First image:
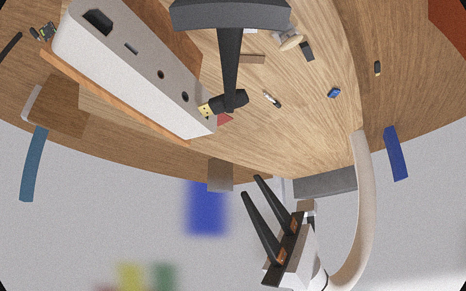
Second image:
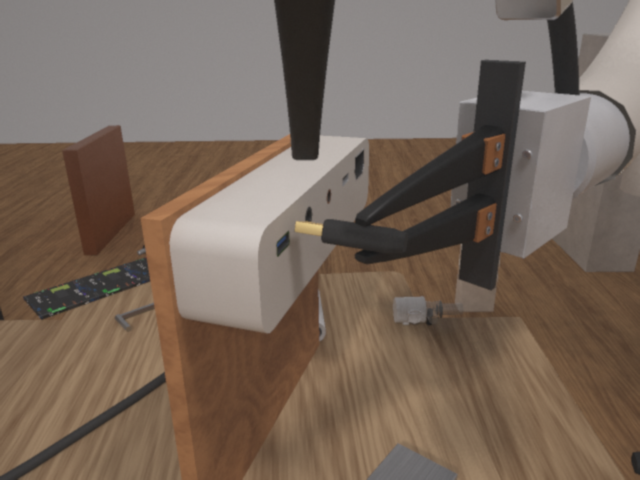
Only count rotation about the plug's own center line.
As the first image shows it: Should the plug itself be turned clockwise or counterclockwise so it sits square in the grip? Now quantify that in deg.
Counterclockwise, 21°

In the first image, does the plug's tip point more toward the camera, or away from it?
Away

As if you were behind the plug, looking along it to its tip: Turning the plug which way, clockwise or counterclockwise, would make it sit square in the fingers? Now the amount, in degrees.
Counterclockwise, 21°

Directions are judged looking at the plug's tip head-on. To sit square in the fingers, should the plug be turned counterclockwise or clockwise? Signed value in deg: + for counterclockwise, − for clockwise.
-21

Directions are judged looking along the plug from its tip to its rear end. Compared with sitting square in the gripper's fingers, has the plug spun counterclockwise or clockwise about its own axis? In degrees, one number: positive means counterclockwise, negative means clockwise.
21
